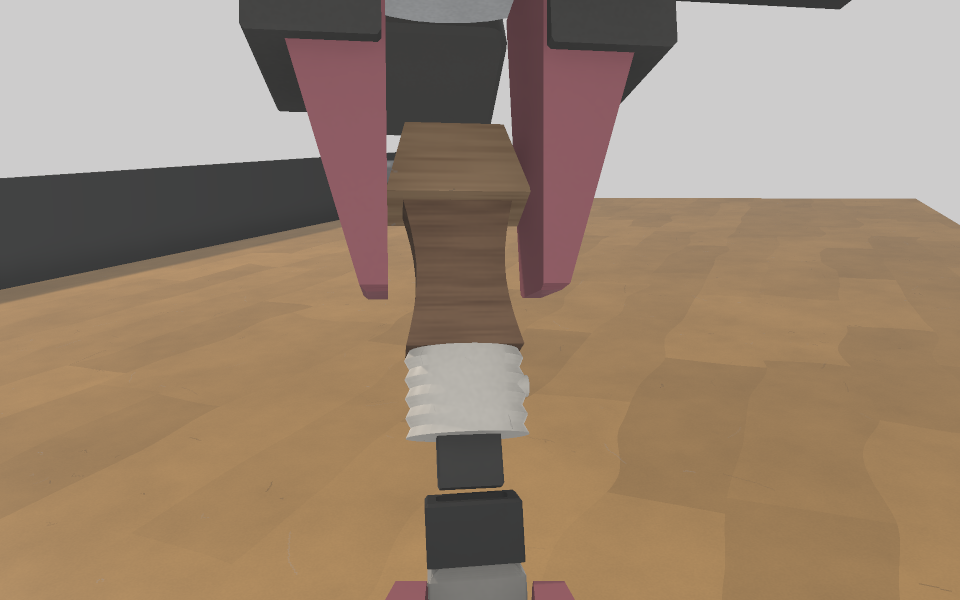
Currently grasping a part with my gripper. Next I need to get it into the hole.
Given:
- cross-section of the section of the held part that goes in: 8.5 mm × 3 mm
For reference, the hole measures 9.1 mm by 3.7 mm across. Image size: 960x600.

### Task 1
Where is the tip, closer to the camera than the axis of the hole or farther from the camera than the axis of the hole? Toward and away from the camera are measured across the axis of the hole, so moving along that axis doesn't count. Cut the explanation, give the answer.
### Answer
farther
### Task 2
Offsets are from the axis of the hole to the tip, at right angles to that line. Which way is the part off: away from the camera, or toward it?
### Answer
away
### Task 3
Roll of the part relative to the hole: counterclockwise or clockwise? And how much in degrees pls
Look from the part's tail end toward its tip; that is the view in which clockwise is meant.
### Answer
3° counterclockwise
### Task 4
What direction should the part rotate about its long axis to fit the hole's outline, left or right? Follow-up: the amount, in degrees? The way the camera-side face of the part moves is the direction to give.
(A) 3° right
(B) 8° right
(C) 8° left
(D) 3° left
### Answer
D
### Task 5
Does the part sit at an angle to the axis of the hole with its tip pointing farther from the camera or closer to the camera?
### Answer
closer
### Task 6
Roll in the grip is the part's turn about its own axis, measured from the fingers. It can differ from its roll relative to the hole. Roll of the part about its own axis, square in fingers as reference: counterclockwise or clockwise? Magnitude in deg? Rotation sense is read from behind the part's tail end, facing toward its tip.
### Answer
0°
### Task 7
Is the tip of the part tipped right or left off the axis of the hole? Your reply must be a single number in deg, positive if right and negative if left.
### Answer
0
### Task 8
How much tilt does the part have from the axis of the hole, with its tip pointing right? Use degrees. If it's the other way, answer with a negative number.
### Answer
0
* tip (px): (470, 487)
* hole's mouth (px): (471, 496)
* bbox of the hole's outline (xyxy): [435, 491, 509, 501]
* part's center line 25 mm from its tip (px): (461, 306)
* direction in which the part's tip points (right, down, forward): [0.06, 0.93, -0.36]
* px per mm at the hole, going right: 7.9
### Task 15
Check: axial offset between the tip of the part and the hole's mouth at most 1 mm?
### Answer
yes
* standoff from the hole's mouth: 0.8 mm
